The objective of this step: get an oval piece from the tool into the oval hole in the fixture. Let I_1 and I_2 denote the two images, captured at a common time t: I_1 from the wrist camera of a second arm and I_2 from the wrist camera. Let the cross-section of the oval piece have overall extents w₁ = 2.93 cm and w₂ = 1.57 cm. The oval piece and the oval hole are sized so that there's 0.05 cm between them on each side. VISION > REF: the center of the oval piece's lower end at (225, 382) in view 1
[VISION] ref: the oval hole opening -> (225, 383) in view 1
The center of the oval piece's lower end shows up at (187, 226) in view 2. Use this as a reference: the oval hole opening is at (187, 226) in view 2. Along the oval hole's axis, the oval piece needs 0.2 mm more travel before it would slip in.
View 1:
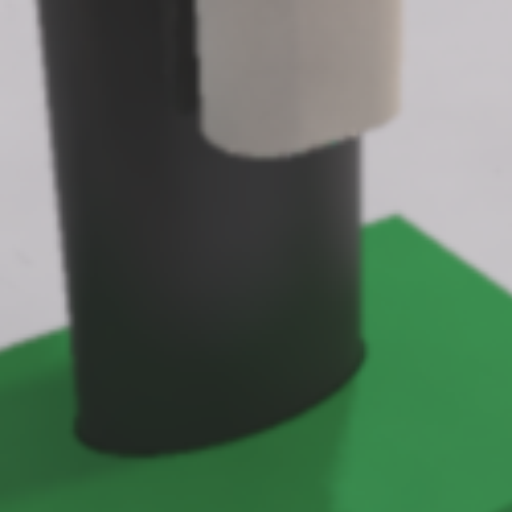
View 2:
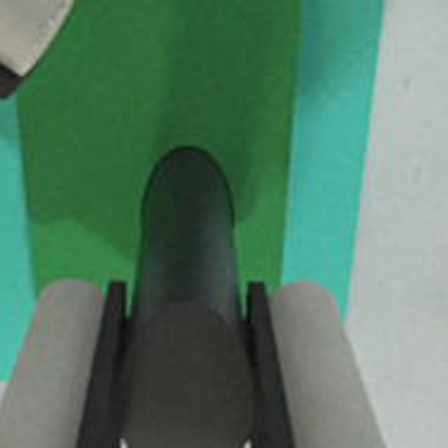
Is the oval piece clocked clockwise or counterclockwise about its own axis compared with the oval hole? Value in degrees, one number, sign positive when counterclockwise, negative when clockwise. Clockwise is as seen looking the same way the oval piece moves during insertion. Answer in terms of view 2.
0
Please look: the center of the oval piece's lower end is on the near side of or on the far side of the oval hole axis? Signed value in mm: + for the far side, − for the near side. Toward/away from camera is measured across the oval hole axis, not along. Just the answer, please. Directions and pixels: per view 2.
0.0
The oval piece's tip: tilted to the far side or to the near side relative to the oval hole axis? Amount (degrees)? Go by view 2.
0°
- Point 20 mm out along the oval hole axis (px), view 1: (216, 195)
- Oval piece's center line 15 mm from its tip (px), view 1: (218, 243)
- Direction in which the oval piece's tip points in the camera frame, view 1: [0.00, 0.90, 0.44]
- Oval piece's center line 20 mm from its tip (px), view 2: (186, 282)
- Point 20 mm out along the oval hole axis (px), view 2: (186, 281)
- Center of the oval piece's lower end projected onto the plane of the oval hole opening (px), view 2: (187, 226)
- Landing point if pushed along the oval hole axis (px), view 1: (225, 383)
